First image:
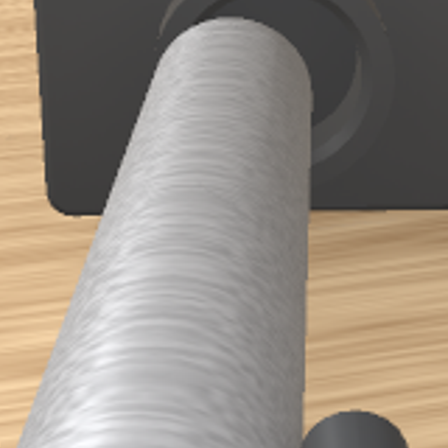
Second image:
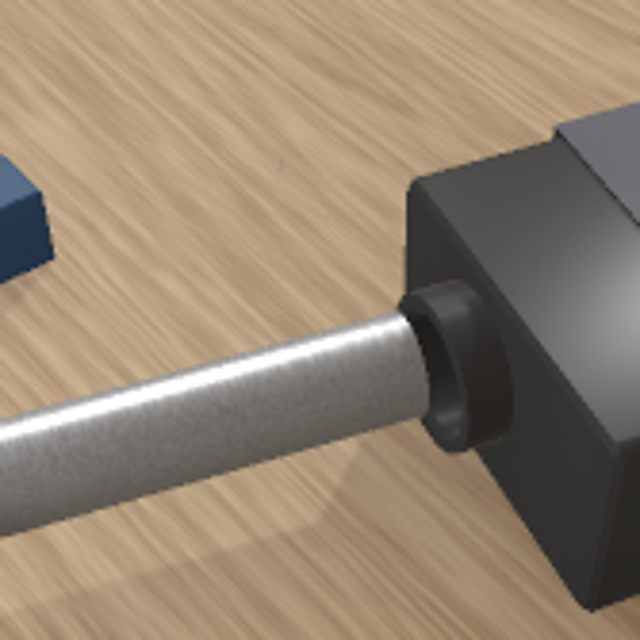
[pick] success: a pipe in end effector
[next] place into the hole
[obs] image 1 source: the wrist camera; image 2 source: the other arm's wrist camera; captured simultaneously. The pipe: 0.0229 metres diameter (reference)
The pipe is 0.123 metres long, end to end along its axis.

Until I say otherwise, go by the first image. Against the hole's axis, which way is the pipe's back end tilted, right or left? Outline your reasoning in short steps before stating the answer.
Tip at (232, 94)
50 mm back along its center line: (203, 243)
If it were straight, that would be at (225, 239)
The difference has a component of 22.6 px left
At about 9.14 px/mm, that's 22.6 / 9.14 = 2.5 mm
Its back end leans asin(2.5 / 50) = 3° that way, so its tip points right
Answer: Left
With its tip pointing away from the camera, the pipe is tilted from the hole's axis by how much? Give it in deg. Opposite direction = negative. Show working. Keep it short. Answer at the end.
Tip at (232, 94)
50 mm back along its center line: (203, 243)
If it were straight, that would be at (225, 239)
The difference has a component of 5.1 px farther from the camera
At about 8.42 px/mm, that's 5.1 / 8.42 = 0.6 mm
Its back end leans asin(0.6 / 50) = 1° that way, so its tip points closer to the camera
Answer: -1
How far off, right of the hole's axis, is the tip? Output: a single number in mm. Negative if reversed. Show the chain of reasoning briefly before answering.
Tip at (232, 94), hole at (273, 80)
Gap along the axis ≈ 2.4 mm
Pushed straight in, it lands at (232, 89)
Its miss has a component of 41.0 px left
Scale that way ≈ 6.88 px/mm
Offset = 41.0 / 6.88 = 6.0 mm
Answer: -6.0
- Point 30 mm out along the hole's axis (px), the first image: (276, 154)
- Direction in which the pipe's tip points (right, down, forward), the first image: [0.05, -0.28, 0.96]
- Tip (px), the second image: (408, 364)
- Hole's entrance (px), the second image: (430, 374)
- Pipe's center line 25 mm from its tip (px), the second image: (297, 395)
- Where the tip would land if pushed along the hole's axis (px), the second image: (418, 360)
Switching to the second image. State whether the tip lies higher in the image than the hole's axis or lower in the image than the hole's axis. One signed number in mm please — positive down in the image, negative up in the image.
-3.6
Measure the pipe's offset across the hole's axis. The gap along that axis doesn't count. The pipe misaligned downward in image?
No
